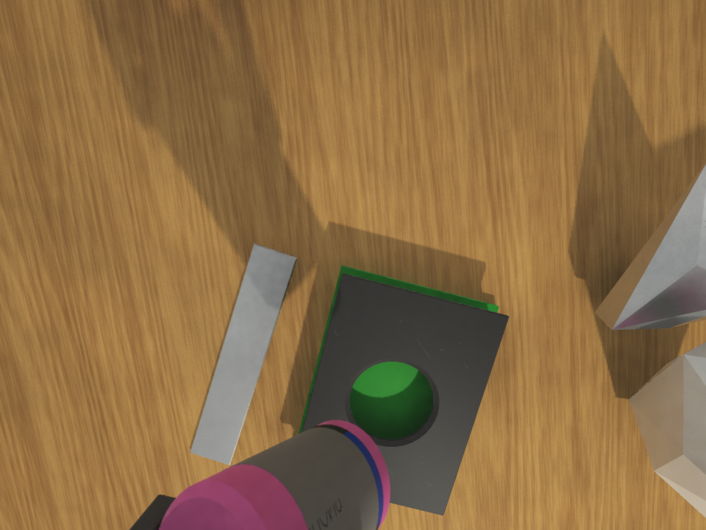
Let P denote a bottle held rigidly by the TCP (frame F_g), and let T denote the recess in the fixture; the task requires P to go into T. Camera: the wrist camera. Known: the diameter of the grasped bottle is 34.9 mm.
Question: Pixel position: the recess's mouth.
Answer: (391,403)
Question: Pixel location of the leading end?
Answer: (342,475)
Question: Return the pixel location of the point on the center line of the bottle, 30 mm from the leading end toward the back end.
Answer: (287,524)
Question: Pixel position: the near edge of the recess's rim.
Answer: (389,362)
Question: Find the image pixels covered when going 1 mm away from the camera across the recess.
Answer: 2.2
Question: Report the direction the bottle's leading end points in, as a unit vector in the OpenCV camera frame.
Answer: [0.43, 0.22, 0.88]
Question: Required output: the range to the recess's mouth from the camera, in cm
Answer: 14.4 cm
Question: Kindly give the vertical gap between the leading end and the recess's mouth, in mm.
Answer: 30.5 mm
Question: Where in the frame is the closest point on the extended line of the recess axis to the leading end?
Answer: (402,456)
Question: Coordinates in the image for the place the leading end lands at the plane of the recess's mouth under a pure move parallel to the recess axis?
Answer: (345,418)
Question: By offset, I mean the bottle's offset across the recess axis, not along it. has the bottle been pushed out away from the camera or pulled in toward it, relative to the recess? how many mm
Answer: pushed out away from the camera, 5.7 mm
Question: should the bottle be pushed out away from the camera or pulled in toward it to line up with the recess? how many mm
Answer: pulled in toward the camera, 5.7 mm
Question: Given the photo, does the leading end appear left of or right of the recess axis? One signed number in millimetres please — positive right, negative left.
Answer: -20.5
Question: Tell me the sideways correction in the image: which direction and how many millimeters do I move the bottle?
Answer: Right, 20.5 mm
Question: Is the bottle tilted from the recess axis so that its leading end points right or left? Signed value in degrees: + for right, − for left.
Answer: 24
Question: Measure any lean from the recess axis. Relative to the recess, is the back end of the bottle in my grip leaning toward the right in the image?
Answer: No
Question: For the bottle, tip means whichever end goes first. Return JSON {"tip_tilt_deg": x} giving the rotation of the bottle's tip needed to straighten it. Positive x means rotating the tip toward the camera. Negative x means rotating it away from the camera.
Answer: {"tip_tilt_deg": 22}
